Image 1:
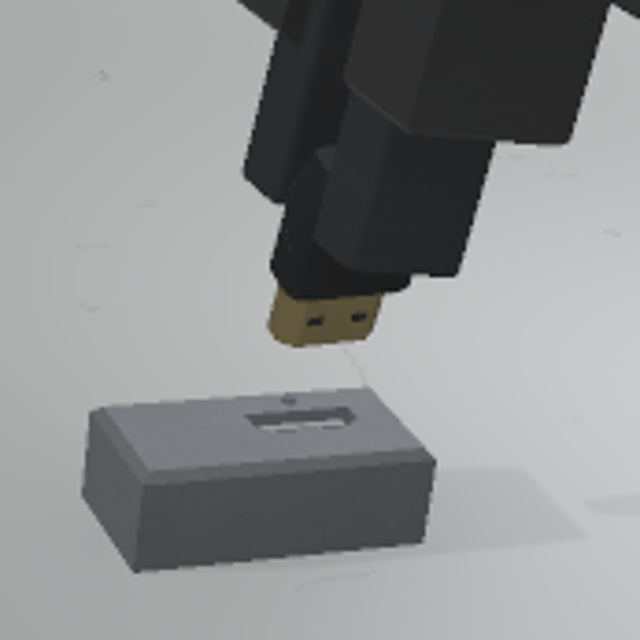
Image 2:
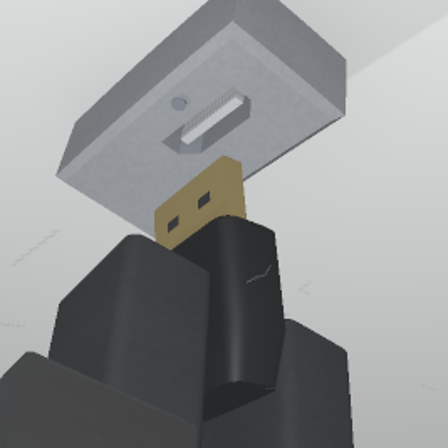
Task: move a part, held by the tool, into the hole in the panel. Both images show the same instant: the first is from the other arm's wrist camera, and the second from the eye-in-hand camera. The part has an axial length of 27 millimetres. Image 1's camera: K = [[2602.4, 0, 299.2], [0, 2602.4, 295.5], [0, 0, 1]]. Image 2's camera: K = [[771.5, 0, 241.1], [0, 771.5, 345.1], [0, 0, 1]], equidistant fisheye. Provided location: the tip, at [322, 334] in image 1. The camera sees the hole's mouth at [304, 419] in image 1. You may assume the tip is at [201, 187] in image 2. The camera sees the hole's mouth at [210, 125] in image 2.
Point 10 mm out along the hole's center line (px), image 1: [313, 349]
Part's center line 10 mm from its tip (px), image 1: [340, 272]
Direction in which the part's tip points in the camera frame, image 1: [-0.22, 0.78, 0.59]
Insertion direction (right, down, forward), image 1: [-0.12, 0.91, 0.40]
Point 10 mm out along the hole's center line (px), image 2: [199, 179]
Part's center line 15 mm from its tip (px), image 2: [209, 299]
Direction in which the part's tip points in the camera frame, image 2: [-0.08, -0.93, 0.37]
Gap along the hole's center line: 12.1 mm
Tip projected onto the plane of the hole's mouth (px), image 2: [214, 122]
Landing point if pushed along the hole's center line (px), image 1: [311, 419]
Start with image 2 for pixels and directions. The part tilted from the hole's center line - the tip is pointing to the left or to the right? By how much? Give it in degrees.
12° left
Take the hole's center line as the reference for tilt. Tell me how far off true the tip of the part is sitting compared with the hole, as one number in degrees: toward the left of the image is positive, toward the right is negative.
12°
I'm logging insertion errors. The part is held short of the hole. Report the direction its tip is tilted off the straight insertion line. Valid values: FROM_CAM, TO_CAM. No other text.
TO_CAM
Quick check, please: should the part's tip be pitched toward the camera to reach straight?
No
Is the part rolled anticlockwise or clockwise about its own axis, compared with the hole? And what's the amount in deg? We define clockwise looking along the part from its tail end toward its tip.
3° anticlockwise
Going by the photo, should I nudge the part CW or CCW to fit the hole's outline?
Nudge it 3° CW.
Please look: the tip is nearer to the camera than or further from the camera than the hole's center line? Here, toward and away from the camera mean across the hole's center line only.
Nearer
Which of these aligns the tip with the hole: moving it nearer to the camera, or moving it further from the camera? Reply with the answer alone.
Further
